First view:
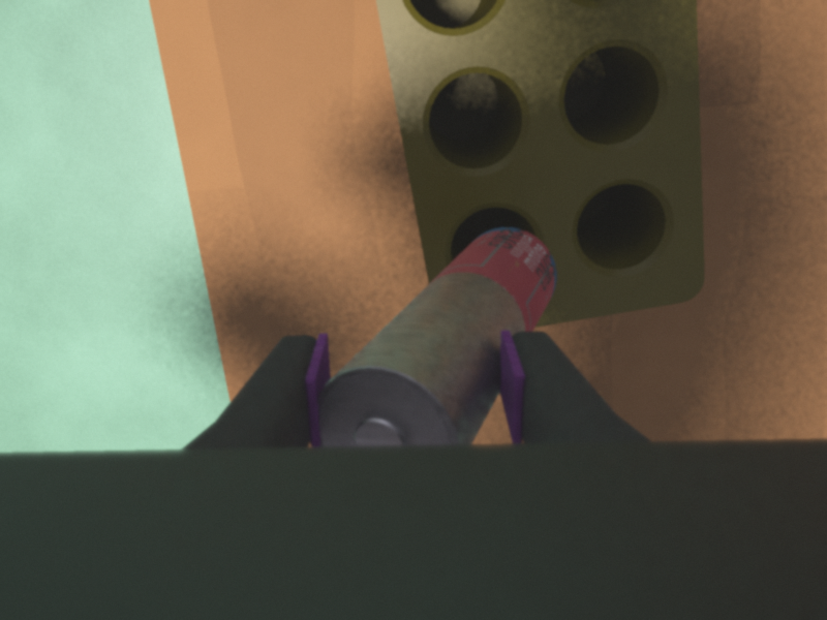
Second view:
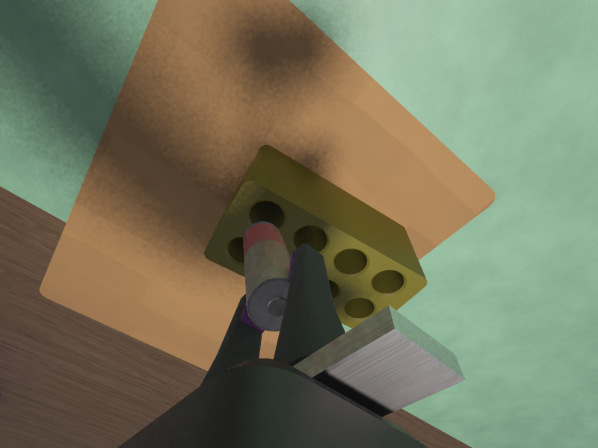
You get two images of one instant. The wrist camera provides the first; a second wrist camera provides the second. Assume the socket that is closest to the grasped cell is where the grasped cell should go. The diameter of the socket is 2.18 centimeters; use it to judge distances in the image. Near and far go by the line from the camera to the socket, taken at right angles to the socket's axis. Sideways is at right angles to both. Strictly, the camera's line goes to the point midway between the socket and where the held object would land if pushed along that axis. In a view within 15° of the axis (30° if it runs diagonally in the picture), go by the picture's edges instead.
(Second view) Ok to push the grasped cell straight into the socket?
No. Tilt the grasped cell's tail end 9 degrees left and 19 degrees to the far side, pivoting on its tip. Move the grasped cell 0.9 mm left and 1.2 mm to the near side. Then push it straight in.

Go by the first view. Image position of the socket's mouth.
(494, 251)

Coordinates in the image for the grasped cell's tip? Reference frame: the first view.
(509, 273)

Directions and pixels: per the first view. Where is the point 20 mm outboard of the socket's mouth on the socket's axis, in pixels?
(505, 278)

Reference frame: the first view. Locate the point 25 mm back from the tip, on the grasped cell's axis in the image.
(477, 314)

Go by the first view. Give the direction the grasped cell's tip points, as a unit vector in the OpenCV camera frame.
[0.36, -0.35, 0.87]

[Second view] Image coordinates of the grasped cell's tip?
(262, 239)

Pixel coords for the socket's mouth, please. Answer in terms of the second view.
(266, 217)

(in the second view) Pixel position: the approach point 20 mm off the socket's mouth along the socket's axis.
(261, 236)

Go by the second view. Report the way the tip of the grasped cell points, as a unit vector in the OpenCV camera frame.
[-0.19, -0.28, 0.94]

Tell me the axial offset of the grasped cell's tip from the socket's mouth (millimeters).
20.3

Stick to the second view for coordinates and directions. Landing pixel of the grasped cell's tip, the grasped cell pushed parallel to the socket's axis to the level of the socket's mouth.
(267, 220)

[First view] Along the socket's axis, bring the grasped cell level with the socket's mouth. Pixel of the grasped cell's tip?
(497, 246)
